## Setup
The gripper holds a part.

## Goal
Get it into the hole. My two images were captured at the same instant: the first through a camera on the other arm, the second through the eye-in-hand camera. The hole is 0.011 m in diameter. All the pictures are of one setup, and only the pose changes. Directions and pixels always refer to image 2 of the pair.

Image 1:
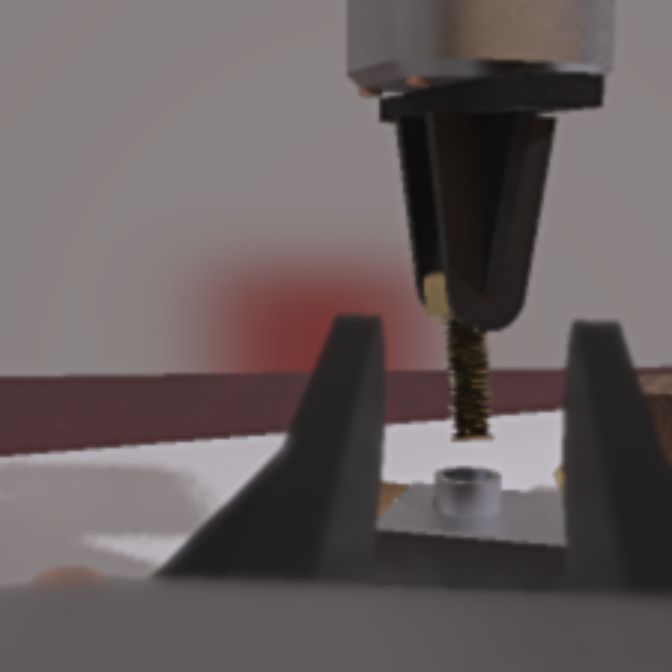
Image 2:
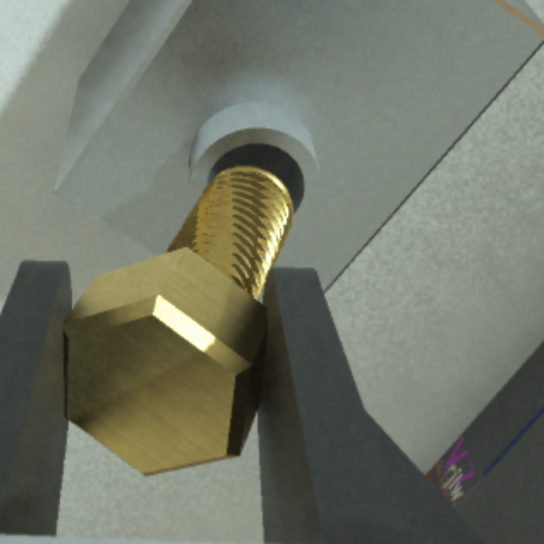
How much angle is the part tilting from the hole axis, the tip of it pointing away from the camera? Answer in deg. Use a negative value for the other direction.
3
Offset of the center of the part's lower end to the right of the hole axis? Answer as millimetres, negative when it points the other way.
-0.9
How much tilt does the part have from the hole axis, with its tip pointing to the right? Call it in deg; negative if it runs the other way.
15
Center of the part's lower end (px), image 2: (248, 207)

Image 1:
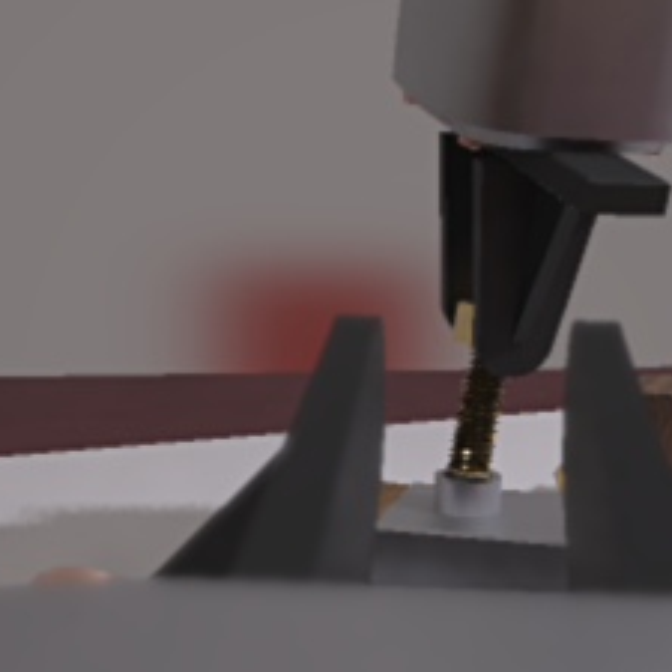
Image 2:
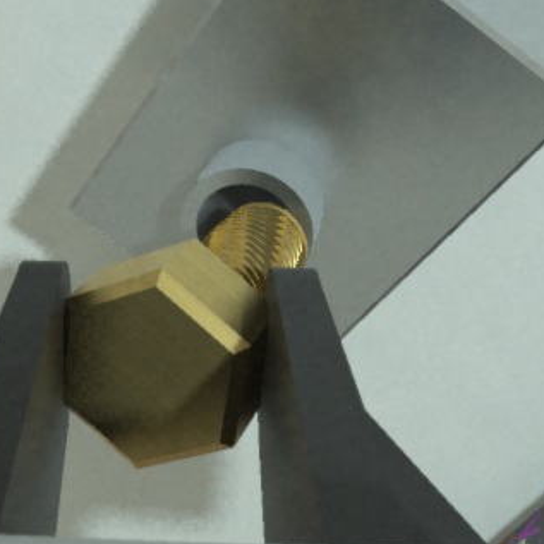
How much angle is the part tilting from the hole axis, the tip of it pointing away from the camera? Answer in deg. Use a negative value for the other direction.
10
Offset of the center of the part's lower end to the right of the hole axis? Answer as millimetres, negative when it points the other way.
2.4
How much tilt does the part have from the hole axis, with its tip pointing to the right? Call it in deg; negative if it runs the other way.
7
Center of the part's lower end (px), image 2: (263, 246)

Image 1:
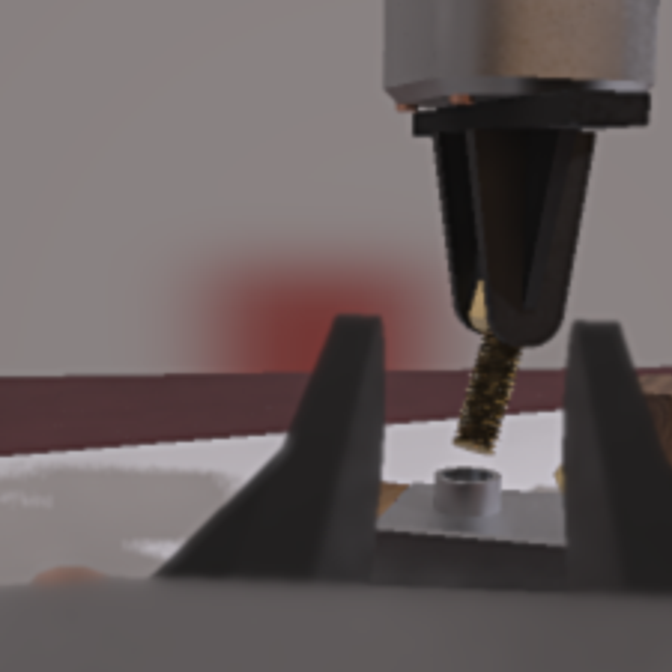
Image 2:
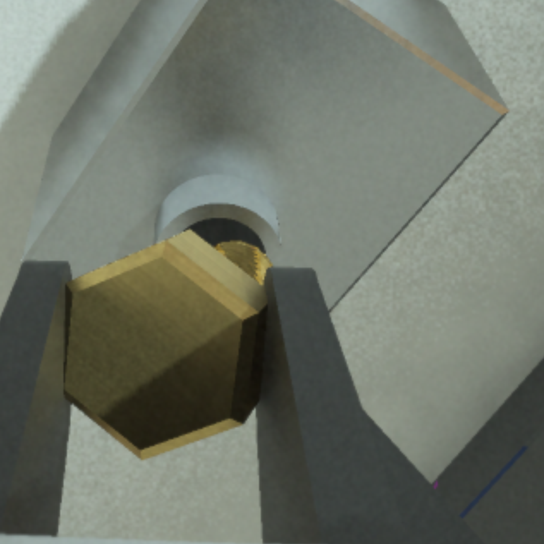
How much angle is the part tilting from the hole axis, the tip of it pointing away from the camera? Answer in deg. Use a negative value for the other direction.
23
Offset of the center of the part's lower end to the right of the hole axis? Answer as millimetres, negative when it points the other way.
1.8
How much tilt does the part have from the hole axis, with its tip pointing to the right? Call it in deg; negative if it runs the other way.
11
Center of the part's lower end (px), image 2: (234, 286)

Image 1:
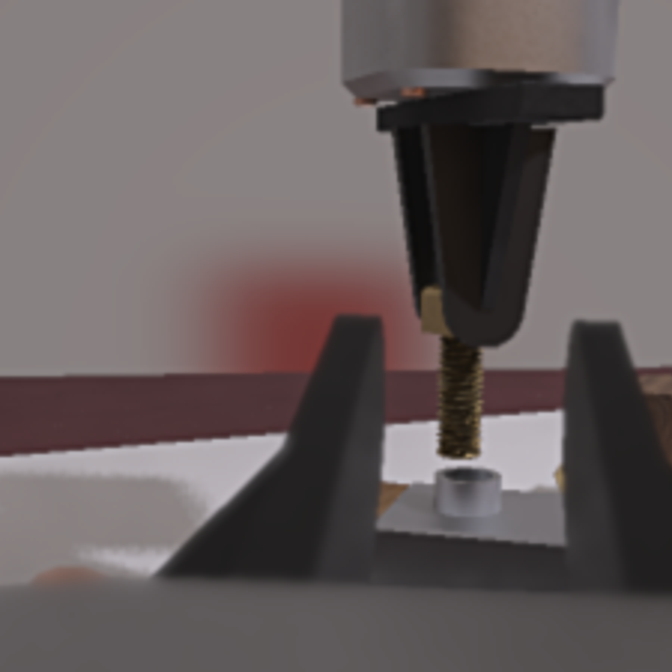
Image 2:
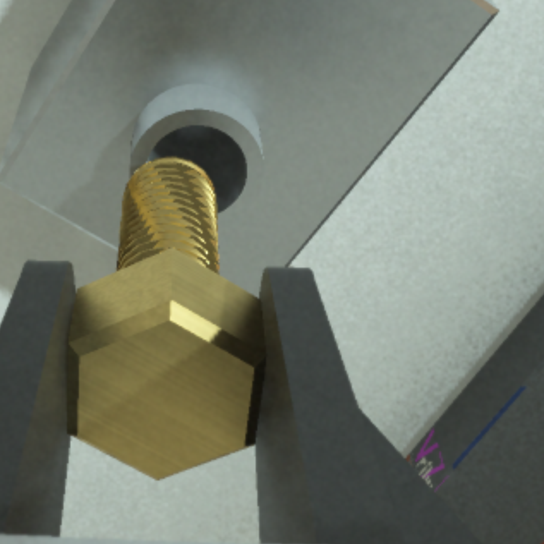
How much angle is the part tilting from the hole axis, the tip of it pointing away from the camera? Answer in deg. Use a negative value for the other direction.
0
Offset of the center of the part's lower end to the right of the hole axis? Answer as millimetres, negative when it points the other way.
-2.8
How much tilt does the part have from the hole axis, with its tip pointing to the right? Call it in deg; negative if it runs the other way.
0
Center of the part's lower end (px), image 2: (169, 198)

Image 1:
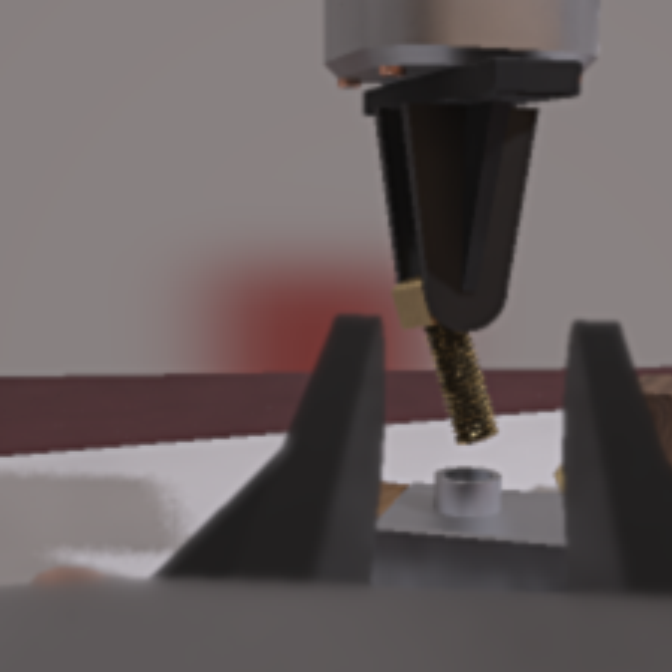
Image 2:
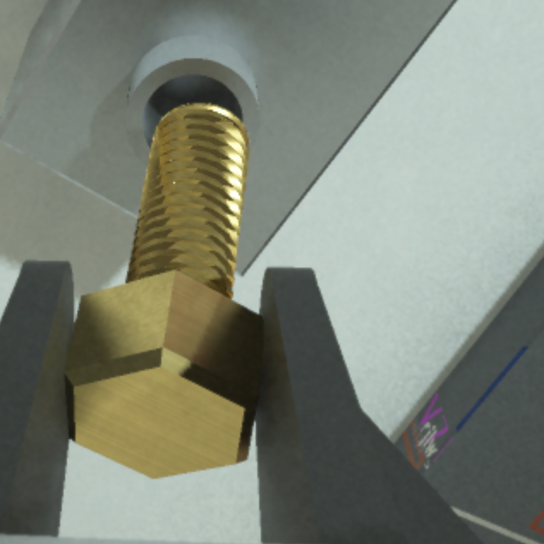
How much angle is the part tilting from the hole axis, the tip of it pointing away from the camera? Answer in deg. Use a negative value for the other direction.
-16
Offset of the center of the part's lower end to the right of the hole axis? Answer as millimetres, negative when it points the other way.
1.0
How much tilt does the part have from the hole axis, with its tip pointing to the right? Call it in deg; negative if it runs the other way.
7
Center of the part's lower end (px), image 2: (202, 139)

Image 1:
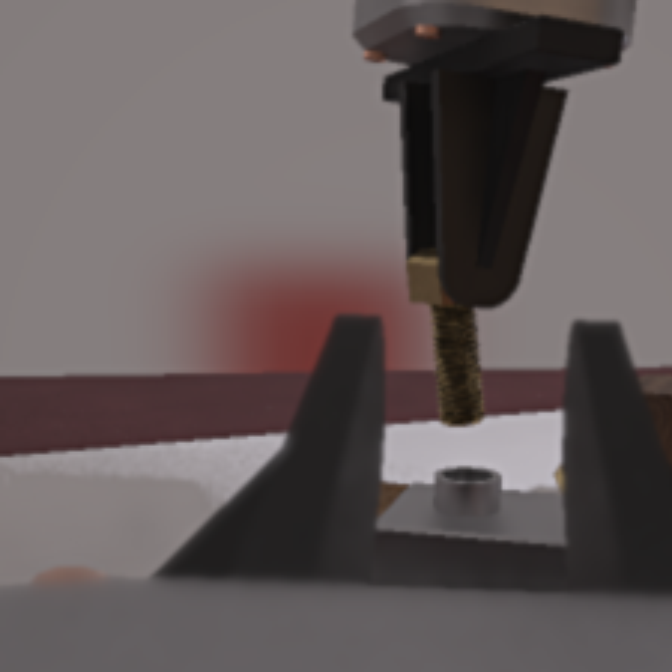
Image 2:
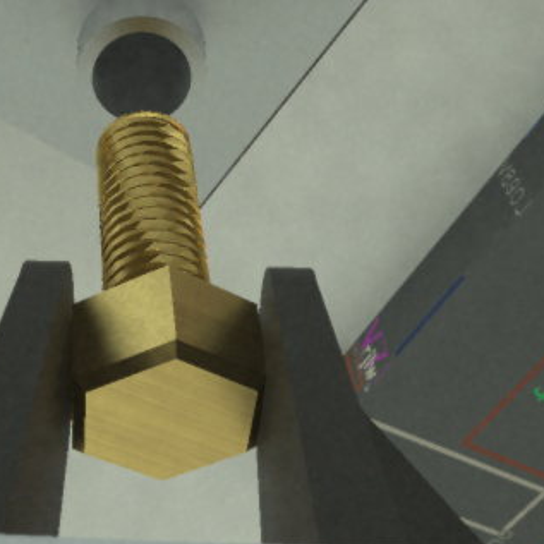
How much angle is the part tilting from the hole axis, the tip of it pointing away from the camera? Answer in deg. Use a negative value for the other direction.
-8
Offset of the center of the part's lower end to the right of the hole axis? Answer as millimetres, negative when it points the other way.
0.1
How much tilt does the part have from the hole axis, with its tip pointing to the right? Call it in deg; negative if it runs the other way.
-3
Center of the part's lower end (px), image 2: (143, 147)
